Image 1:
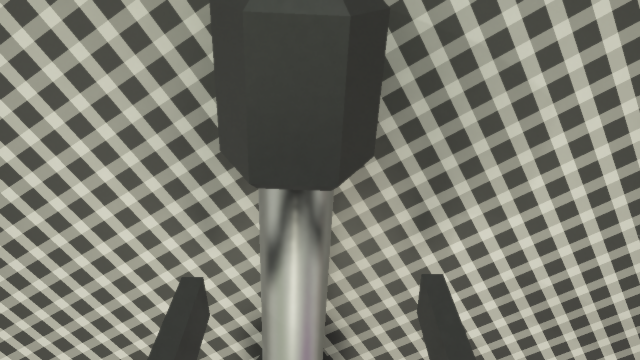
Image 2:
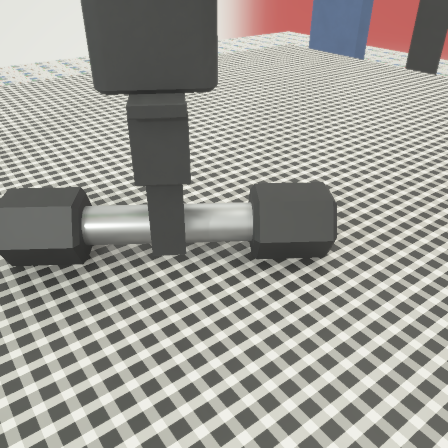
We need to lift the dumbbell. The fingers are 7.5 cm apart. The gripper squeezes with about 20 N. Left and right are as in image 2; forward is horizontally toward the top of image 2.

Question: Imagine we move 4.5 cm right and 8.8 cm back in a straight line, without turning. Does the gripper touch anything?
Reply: Yes.
